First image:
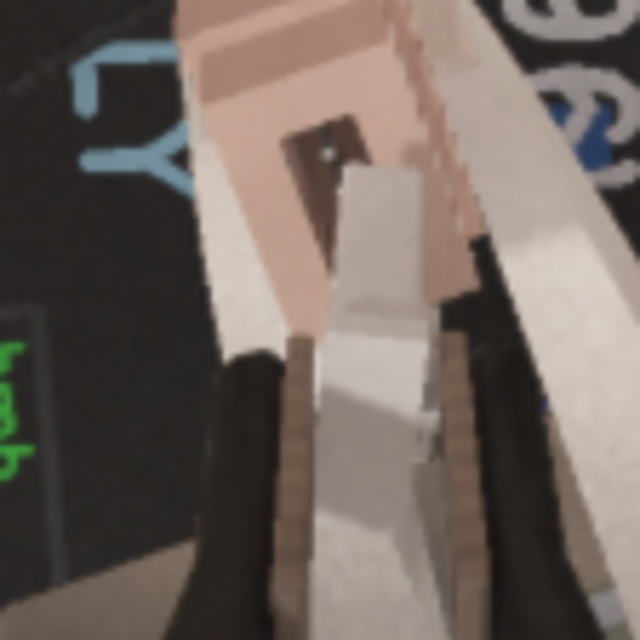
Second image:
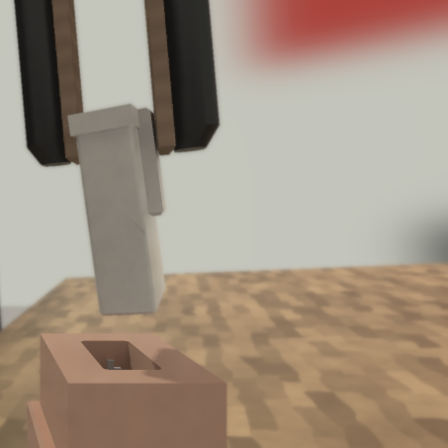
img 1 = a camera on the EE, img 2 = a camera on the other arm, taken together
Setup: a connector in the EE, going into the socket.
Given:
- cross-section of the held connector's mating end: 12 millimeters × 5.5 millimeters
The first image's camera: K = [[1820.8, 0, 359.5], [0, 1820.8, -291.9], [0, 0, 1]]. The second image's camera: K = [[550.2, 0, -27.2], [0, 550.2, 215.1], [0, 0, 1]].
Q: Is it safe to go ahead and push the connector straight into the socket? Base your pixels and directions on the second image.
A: No. Swing the connector's rear end 7° right and 3° away from the camera, pivoting on its tip. Twist it 24° counterclockwise, as seen from its rear end. Shift the connector 2 mm left. Then slide it straight in.
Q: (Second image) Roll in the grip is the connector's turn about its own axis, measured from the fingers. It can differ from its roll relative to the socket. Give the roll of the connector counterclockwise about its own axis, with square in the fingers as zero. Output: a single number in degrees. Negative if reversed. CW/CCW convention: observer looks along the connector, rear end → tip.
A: -6
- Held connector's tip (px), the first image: (376, 240)
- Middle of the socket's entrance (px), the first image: (343, 198)
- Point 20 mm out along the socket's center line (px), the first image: (368, 357)
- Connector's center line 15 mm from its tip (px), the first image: (369, 380)
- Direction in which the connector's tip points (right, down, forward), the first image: [0.04, -0.29, 0.96]
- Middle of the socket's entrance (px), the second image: (117, 353)
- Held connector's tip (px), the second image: (135, 302)
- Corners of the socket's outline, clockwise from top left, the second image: (79, 340), (128, 340), (163, 369), (104, 369)
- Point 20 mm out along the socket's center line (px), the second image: (117, 169)
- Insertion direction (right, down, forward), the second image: [0.00, 1.00, 0.00]
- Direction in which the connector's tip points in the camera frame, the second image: [0.14, 0.99, 0.03]
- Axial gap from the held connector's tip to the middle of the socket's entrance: 6 mm
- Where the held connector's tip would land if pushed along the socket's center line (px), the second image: (135, 355)
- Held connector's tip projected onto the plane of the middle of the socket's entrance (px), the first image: (368, 200)
